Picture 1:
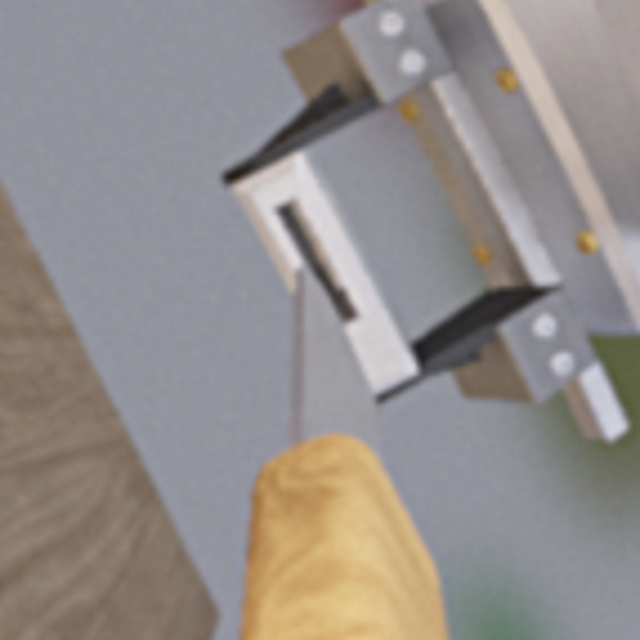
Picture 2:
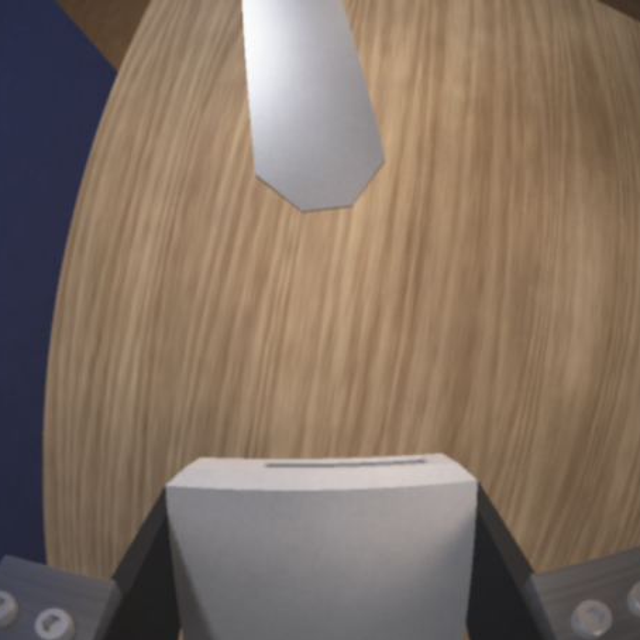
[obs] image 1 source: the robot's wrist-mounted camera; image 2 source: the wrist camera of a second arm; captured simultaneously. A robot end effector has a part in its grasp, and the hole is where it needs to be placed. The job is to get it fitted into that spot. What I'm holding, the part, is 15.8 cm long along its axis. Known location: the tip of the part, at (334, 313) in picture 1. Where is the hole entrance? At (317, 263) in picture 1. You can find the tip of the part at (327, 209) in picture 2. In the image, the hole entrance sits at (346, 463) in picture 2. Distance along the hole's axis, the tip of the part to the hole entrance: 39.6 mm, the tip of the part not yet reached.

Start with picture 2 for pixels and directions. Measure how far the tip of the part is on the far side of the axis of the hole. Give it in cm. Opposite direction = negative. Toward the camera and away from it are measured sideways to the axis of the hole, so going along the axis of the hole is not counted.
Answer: -0.19
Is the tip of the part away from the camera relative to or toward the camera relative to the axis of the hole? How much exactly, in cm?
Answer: 0.19 cm toward
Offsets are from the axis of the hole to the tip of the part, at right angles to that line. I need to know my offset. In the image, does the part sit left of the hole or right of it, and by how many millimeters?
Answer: Left of it, 2.1 mm
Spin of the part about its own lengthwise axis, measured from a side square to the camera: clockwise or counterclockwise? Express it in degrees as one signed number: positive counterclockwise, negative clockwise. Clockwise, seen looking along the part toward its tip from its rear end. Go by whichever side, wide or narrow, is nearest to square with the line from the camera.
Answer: 4
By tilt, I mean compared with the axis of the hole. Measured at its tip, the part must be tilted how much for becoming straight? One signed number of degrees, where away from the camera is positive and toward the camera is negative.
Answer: +3°
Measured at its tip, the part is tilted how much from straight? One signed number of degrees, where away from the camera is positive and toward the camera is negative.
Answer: -3°
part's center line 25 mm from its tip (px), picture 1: (337, 374)
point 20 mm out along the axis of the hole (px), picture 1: (317, 283)
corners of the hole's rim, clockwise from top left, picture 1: (272, 208), (294, 196), (361, 318), (338, 329)
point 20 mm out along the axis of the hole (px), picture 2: (344, 333)
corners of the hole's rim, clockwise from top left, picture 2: (268, 461), (421, 457), (428, 462), (264, 467)
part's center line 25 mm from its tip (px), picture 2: (308, 92)
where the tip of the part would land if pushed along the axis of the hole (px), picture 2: (332, 466)
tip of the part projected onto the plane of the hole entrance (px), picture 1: (332, 269)
